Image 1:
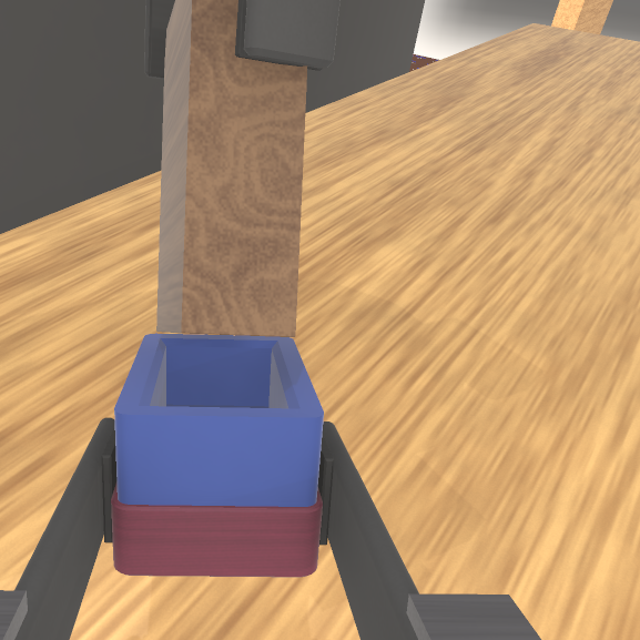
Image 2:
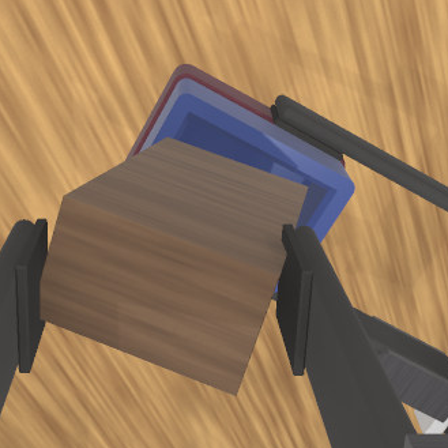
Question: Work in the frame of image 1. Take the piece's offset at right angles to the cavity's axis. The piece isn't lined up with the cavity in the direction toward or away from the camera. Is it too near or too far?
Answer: Too far
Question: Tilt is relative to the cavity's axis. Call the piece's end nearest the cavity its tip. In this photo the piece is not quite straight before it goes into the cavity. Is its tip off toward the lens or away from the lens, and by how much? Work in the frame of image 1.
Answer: Toward the lens, 15°
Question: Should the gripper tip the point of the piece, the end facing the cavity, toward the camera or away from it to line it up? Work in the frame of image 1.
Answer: Away from it
